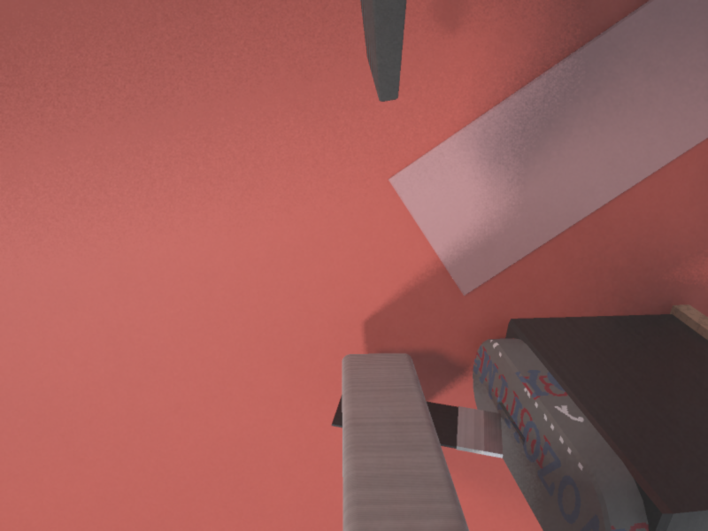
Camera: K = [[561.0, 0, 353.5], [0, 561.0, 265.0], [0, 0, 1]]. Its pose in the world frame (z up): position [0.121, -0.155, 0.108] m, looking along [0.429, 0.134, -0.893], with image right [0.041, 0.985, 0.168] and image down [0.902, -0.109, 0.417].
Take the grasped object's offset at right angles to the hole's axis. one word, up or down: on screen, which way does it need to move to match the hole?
up

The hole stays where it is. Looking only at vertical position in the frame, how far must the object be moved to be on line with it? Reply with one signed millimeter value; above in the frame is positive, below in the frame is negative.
+3.1 mm

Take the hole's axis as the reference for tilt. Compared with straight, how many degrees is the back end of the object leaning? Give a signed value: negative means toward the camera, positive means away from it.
+16°

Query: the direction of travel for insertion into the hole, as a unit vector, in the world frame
[0.11, 0.99, 0.00]

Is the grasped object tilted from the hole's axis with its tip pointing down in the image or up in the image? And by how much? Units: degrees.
14° down

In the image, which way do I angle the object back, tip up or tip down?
Tip up

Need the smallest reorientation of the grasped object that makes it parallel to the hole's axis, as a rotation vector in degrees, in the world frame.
[-21, 2, 0]

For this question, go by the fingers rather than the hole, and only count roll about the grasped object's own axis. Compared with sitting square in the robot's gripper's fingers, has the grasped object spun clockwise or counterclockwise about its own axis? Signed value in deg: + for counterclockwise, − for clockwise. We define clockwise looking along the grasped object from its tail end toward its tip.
-13

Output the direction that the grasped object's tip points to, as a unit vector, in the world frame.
[0.10, 0.93, 0.36]

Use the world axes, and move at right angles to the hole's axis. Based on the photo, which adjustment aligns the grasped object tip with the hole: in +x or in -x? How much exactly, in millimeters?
2.4 mm -x

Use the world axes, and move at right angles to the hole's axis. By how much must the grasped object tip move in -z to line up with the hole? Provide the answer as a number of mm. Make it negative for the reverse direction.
2.0

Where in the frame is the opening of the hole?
(510, 419)

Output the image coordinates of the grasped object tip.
(501, 434)

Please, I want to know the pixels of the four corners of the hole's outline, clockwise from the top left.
(498, 397), (524, 438), (523, 443), (497, 402)

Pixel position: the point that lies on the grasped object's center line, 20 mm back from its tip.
(414, 419)

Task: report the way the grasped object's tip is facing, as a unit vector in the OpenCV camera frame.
[0.98, 0.14, -0.15]

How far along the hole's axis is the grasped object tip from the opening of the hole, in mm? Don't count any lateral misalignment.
2.6 mm

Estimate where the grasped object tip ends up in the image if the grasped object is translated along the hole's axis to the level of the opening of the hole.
(512, 433)

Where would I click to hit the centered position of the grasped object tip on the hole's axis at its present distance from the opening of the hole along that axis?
(499, 420)

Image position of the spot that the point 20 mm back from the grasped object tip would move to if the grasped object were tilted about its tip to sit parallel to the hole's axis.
(417, 440)
